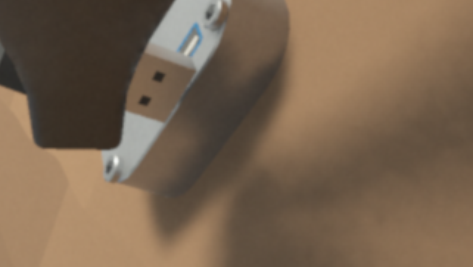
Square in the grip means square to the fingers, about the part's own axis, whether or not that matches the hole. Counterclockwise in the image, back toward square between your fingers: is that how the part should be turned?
No

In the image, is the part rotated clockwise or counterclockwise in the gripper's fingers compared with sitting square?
counterclockwise

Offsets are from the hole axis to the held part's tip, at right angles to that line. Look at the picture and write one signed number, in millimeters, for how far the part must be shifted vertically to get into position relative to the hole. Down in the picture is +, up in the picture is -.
-5.7 mm

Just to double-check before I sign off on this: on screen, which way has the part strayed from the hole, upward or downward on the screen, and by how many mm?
Downward, 5.7 mm

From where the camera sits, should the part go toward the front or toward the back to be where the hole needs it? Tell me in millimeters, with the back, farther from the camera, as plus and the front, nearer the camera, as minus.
+9.5 mm

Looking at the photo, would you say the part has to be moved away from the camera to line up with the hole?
Yes

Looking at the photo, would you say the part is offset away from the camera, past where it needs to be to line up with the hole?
No
